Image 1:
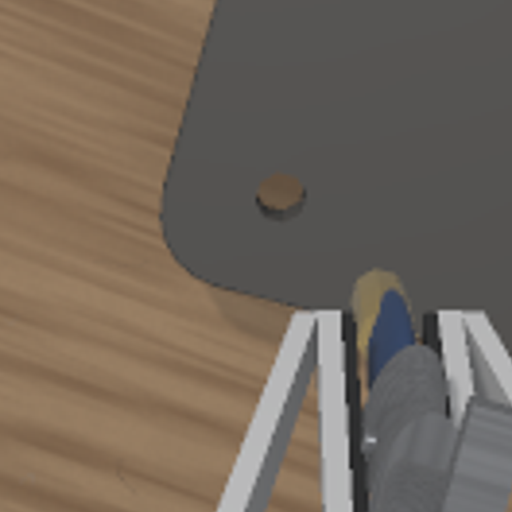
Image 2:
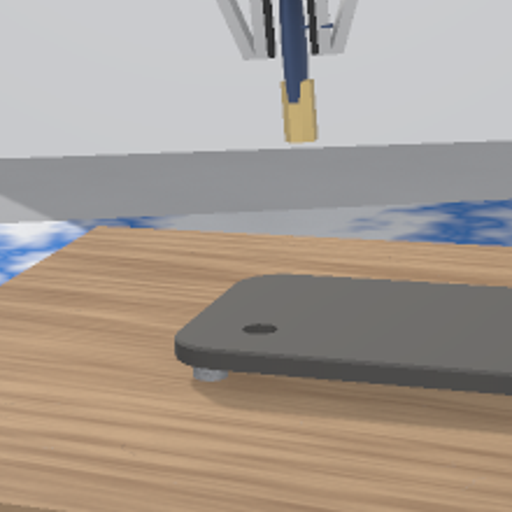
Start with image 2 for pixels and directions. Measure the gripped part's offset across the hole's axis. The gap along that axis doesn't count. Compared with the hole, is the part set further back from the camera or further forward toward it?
Further back

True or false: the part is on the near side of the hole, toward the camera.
False

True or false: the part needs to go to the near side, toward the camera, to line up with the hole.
True

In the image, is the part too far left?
No

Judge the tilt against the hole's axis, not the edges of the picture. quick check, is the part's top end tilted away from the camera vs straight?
yes

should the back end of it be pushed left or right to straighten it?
right

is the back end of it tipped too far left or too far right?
left

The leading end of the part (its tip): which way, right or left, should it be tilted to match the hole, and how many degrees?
Left, 2°
